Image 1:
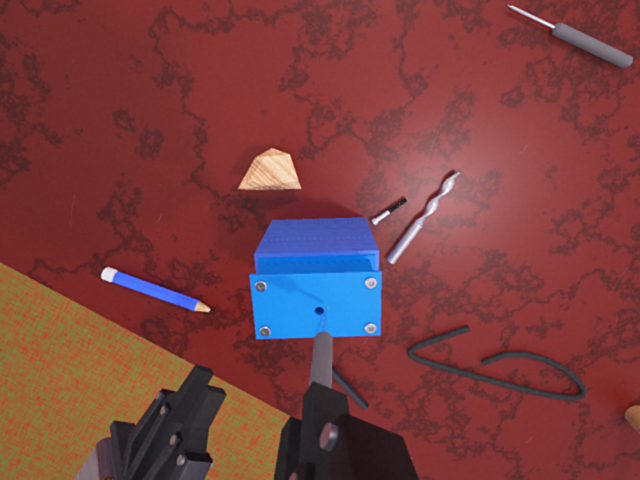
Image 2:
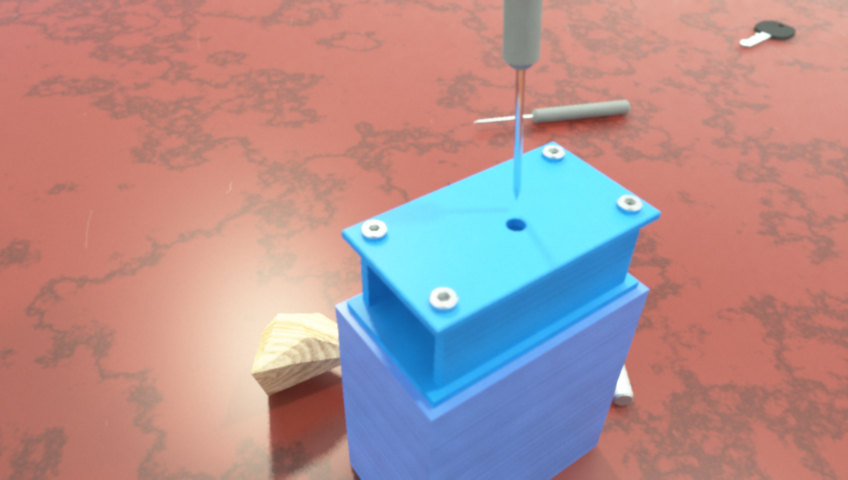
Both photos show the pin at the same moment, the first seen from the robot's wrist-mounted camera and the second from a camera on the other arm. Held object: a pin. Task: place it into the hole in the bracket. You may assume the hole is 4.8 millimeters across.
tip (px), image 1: [326, 305]
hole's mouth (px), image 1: [319, 311]
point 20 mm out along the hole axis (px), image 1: [318, 332]
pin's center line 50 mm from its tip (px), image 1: [322, 358]
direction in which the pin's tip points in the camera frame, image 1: [0.02, -0.22, 0.97]
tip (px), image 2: [516, 200]
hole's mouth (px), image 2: [515, 224]
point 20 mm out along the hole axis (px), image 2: [526, 152]
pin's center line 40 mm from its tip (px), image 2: [521, 37]
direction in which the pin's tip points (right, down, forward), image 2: [0.06, 0.79, 0.61]
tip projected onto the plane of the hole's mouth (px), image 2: [515, 209]
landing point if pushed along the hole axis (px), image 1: [326, 303]

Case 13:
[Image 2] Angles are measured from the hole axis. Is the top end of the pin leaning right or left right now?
Left

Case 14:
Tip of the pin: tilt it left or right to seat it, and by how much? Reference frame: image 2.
Left by 5°

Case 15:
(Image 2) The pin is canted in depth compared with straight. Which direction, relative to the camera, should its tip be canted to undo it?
Away from the camera

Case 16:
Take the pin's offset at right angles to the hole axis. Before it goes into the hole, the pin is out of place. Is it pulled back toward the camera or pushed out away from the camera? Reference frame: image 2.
Pushed out

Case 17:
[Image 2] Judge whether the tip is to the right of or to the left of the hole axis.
left

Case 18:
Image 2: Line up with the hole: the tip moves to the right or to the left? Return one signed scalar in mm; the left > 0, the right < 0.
-0.6

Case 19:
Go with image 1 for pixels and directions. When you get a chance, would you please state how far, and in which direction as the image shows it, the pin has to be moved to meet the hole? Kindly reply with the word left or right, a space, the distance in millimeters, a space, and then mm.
left 3.5 mm

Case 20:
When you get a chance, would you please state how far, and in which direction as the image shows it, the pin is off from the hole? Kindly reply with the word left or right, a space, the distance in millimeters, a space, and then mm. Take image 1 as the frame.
right 3.5 mm
